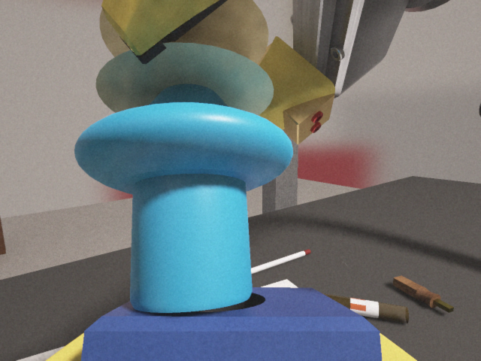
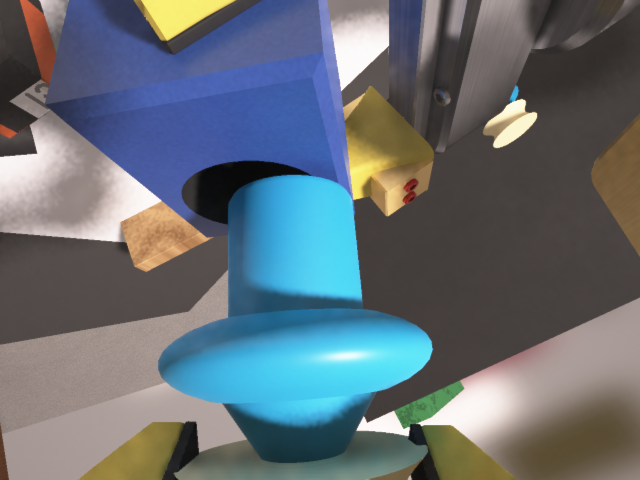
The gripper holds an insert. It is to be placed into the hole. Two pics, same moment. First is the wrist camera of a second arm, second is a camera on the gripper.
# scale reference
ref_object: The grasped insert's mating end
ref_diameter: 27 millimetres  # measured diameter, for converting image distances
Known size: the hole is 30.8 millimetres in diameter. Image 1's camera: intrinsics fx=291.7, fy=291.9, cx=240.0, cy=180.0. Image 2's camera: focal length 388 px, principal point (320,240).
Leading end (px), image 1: (193,299)
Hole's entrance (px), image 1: (204,298)
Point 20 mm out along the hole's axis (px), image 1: (206,218)
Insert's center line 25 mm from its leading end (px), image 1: (191,191)
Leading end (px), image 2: (290,202)
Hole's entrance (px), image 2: (255,199)
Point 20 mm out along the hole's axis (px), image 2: (256,287)
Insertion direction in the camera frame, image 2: [-0.07, -0.93, 0.36]
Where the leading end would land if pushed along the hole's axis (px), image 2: (290,198)
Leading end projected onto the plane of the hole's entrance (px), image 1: (193,304)

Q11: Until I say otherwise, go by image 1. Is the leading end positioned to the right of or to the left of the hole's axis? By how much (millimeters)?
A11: 2.6 mm left

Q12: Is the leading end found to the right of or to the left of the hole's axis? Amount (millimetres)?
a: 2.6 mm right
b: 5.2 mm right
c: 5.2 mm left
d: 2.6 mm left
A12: d

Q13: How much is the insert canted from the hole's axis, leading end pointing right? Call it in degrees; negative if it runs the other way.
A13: 3

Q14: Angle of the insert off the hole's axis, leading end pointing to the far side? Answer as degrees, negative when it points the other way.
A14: -1

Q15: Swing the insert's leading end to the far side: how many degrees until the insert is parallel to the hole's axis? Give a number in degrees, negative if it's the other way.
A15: 1

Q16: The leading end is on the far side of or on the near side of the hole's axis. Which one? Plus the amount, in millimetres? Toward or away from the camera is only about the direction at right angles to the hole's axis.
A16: 7.4 mm to the near side

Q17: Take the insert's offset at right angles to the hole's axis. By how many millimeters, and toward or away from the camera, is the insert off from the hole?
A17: 7.4 mm toward the camera.

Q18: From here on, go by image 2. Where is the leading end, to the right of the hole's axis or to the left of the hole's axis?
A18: Right

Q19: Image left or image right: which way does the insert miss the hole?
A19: Image right
